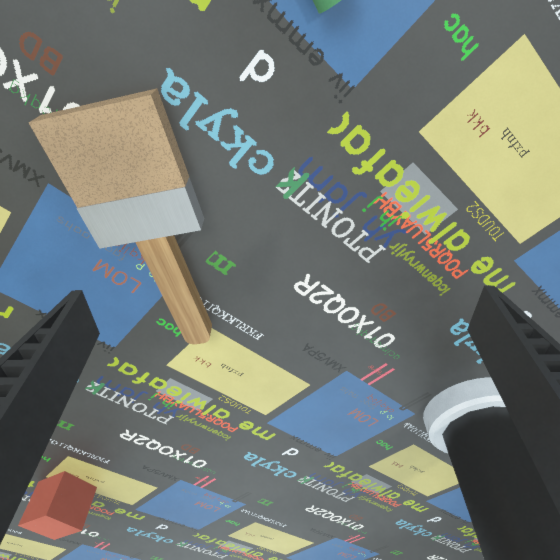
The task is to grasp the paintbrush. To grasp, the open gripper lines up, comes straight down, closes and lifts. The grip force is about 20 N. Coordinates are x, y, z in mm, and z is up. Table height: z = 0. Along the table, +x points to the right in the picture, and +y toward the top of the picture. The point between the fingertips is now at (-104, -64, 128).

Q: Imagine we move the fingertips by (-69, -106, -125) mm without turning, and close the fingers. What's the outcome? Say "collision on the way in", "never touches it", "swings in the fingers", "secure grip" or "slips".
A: secure grip

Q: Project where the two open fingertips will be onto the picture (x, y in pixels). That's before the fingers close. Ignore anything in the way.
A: (103, 302) and (251, 300)

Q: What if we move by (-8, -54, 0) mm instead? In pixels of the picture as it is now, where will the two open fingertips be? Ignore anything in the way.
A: (112, 428) and (403, 426)

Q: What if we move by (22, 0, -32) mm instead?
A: (196, 245) and (505, 241)

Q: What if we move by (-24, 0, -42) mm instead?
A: (67, 229) and (357, 225)
